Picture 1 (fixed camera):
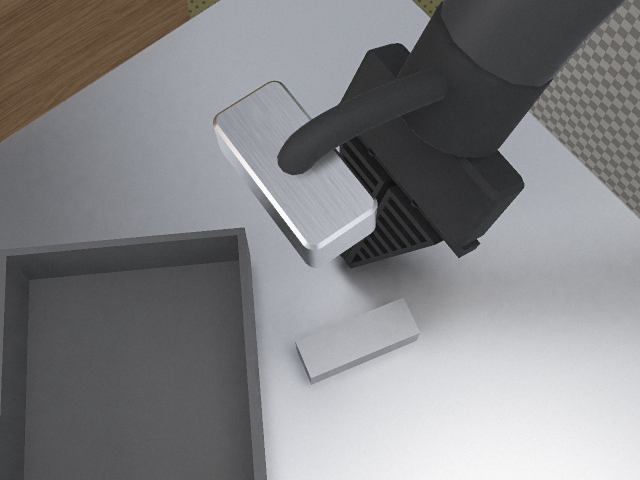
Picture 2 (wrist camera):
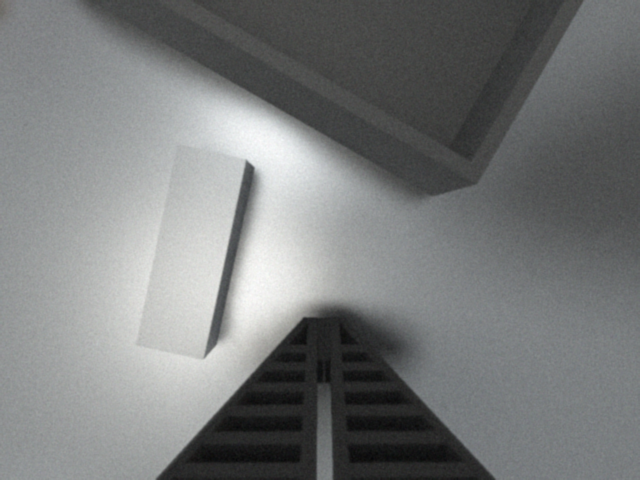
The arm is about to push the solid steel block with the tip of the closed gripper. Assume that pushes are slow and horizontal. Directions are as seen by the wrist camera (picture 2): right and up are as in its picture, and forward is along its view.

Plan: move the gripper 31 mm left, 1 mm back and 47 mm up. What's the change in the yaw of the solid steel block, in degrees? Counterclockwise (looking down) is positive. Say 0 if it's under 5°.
22

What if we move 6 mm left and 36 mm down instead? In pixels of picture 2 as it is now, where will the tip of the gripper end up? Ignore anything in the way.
(303, 439)

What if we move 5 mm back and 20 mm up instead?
(323, 266)
